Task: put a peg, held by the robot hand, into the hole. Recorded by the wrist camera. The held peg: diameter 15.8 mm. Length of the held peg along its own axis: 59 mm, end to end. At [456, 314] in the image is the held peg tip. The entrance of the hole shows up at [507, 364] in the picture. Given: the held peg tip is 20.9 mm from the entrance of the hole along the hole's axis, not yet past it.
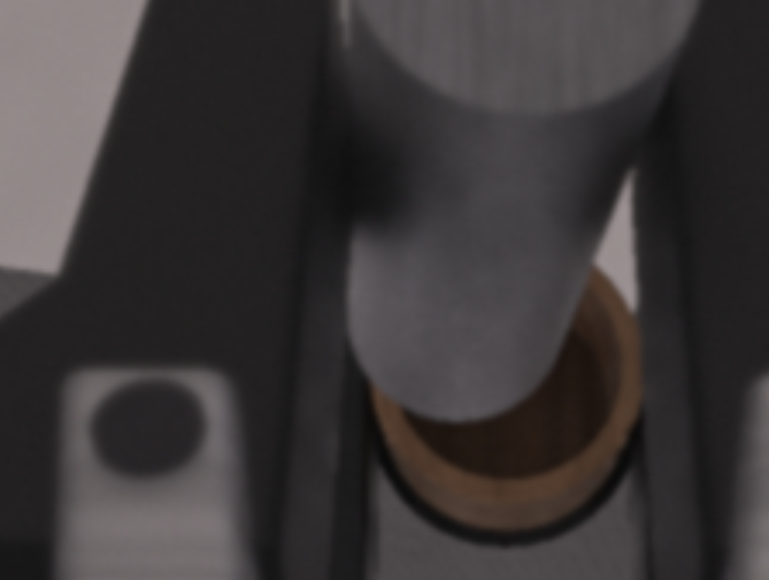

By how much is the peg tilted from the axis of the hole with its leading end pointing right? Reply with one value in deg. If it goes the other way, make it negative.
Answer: -4
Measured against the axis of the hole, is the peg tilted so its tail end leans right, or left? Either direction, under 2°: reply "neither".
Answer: Right
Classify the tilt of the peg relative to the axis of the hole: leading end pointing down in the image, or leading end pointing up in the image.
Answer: Down
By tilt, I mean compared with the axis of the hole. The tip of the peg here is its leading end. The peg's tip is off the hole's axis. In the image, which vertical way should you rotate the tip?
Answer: Up
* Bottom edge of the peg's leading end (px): [456, 420]
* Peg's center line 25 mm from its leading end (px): [477, 202]
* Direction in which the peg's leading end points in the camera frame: [-0.07, 0.30, 0.95]
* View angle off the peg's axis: 16°
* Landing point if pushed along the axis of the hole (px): [460, 367]
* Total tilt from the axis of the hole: 5°
